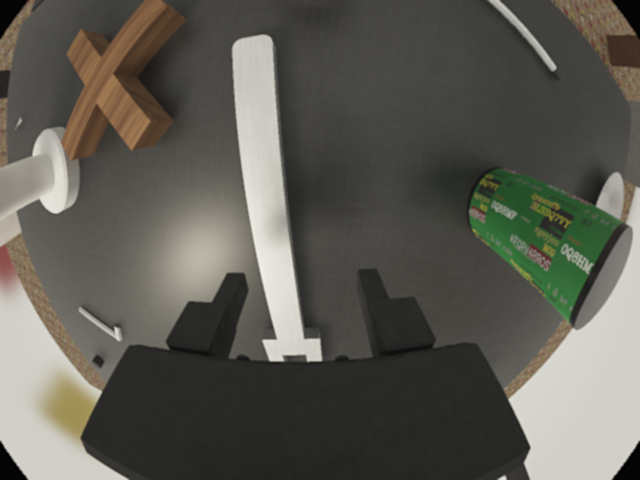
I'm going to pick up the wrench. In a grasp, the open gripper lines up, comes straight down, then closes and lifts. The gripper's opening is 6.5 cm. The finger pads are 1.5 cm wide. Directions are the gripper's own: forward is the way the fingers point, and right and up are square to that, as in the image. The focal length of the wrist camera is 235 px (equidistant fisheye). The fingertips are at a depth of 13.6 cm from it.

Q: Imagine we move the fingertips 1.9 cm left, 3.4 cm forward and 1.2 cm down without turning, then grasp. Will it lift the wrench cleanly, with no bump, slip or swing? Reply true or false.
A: true

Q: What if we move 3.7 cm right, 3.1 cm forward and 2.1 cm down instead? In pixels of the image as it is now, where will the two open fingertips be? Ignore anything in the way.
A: [310, 279] and [395, 274]

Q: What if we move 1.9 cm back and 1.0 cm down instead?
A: [243, 314] and [360, 312]

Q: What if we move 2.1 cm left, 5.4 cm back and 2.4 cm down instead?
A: [200, 375] and [325, 383]

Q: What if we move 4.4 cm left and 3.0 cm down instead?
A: [199, 313] and [287, 317]
